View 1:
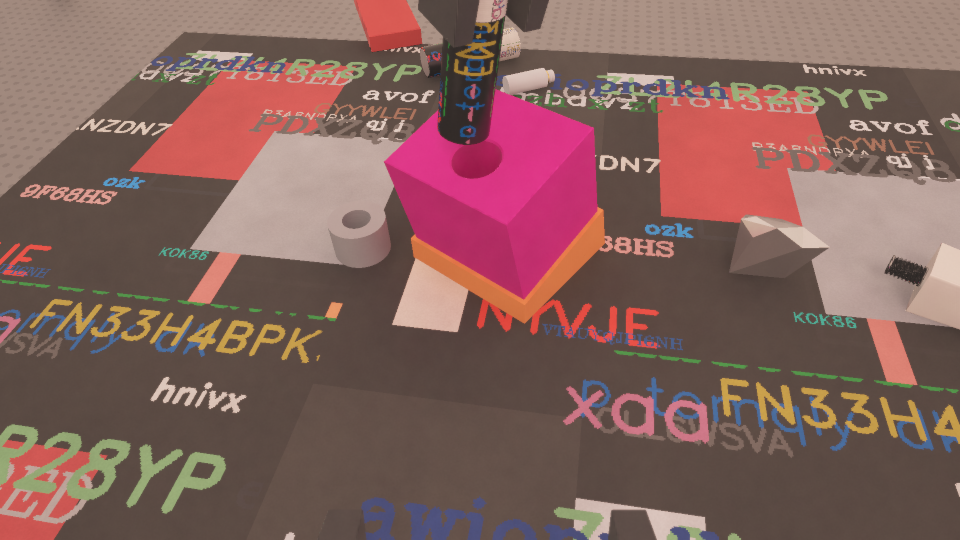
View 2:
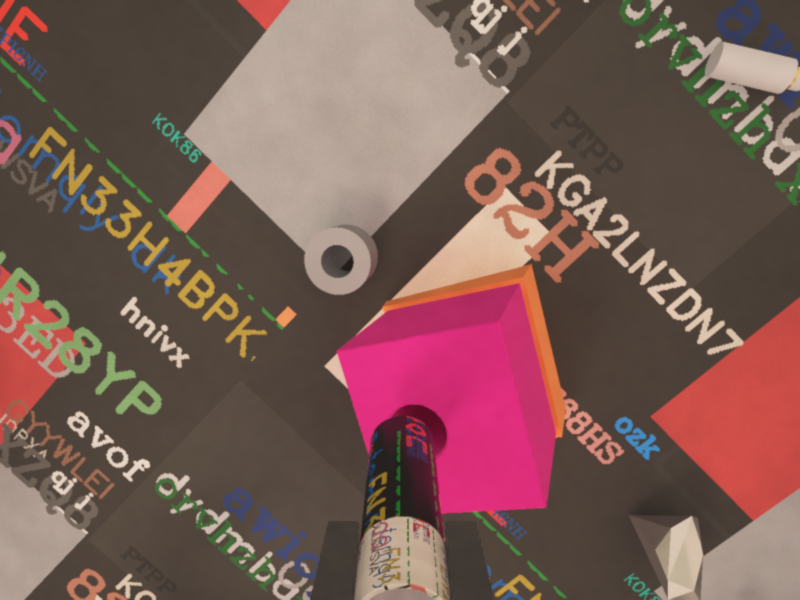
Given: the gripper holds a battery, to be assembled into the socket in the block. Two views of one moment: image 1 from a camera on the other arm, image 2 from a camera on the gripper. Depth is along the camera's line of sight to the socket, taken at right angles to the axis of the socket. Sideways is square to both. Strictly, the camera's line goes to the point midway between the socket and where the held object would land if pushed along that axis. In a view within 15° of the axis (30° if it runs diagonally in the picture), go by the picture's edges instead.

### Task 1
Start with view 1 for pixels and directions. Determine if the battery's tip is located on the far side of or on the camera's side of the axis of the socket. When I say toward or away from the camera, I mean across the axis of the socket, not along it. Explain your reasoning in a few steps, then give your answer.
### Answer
View 1: leading end at (463, 130), socket at (476, 157)
View 2: leading end at (402, 443), socket at (417, 433)
Let g be the gap along the axis, d the offset away from view 1's camera, and s the offset to the right in view 1
s ≈ -2.1 mm
In view 1 it looks 11.8 mm out along the axis: 0.72 g + 0.7 d = 11.8
In view 2 it looks 5.5 mm out along the axis: 0.54 g - 0.84 d - 0.06 s = 5.5
Solving: g = 13.9 mm, d = 2.5 mm
=> far side

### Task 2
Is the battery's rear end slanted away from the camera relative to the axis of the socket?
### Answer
yes
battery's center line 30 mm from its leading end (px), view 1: (470, 60)
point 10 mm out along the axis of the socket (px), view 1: (471, 140)
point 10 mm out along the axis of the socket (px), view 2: (408, 447)
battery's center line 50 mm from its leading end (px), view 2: (402, 555)
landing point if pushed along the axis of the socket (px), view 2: (414, 424)
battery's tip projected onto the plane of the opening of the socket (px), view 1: (470, 154)

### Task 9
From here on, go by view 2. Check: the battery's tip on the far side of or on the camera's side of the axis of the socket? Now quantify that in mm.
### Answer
camera's side, 2.5 mm

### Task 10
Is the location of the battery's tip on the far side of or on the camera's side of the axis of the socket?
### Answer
camera's side
